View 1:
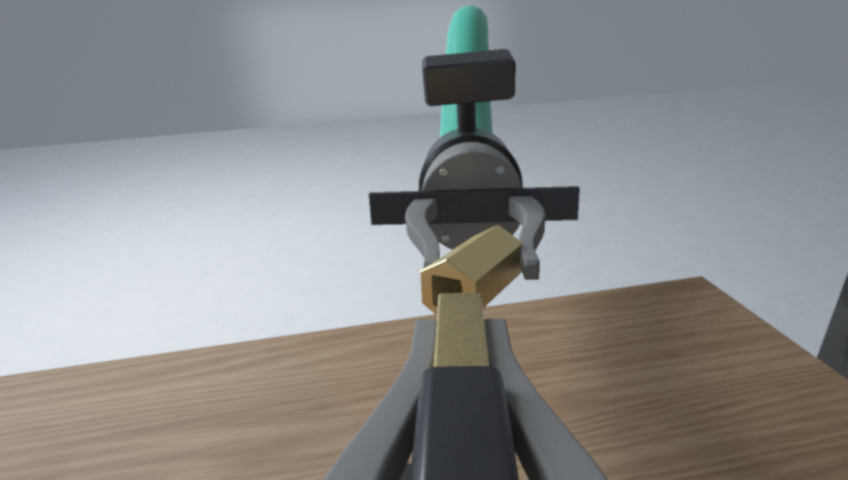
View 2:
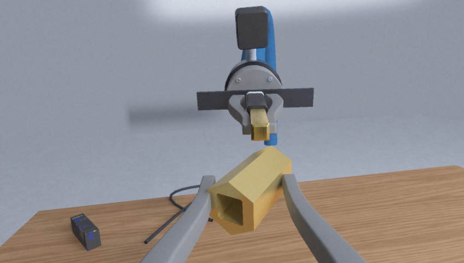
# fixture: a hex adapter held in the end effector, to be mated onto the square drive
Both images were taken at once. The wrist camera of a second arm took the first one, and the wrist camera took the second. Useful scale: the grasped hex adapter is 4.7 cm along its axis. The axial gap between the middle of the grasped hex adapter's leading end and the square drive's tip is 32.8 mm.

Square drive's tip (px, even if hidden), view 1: (460, 309)
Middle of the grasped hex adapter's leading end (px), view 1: (446, 293)
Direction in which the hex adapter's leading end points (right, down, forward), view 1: [-0.53, 0.30, -0.80]
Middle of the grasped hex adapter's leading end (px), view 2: (271, 167)
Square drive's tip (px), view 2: (260, 133)
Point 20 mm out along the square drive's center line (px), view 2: (262, 143)
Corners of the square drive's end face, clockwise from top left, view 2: (252, 125), (268, 125), (268, 140), (252, 140)
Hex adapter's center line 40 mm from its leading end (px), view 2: (237, 201)
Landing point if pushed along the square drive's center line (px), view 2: (267, 145)
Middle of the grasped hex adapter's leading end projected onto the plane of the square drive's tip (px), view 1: (445, 337)

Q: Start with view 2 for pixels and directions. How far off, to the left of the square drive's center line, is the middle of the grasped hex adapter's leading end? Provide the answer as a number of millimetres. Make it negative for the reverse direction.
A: -3.1

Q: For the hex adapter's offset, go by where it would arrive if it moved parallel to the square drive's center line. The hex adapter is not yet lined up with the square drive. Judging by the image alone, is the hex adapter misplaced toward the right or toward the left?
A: Toward the right

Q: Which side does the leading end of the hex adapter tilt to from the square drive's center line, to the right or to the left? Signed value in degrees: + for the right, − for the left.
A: 28

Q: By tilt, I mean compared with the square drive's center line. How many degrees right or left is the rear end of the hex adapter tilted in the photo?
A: 28° left.

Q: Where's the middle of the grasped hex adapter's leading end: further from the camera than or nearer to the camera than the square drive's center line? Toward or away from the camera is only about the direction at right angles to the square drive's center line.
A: Further

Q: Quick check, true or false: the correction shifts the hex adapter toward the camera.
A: True
